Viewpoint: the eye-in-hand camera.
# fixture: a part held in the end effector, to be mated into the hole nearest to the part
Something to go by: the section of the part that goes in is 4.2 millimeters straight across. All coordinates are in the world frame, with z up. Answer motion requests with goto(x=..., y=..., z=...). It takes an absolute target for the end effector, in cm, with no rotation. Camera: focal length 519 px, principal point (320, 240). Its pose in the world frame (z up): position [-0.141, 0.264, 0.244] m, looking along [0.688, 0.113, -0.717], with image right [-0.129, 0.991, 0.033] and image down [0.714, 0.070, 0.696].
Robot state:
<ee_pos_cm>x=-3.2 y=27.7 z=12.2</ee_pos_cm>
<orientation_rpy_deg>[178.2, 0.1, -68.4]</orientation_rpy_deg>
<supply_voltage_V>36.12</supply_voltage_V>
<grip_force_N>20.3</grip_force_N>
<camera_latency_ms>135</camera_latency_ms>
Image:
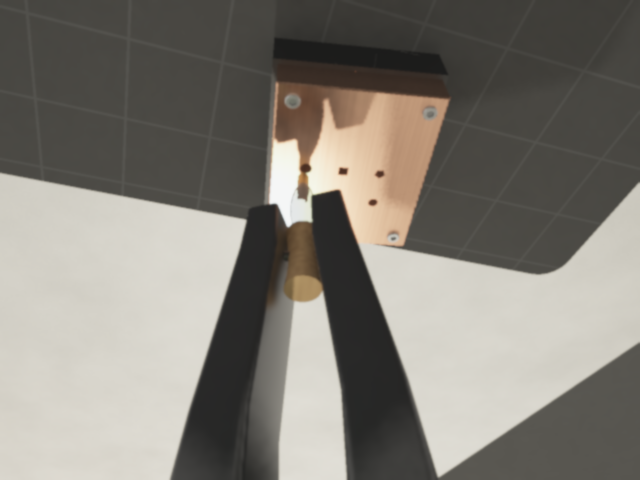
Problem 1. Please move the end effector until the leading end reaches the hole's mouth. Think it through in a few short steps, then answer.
Now at x=-3.2 y=27.7 z=12.2
Move by x=-0.2 y=0.1 z=0.0
x: -3.2 - 0.2 = -3.4
y: 27.7 + 0.1 = 27.8
z: 12.2 + 0.0 = 12.2
So: goto(x=-3.4, y=27.8, z=12.2)
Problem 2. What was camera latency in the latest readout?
135 ms
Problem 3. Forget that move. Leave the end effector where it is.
goto(x=-3.2, y=27.7, z=12.2)
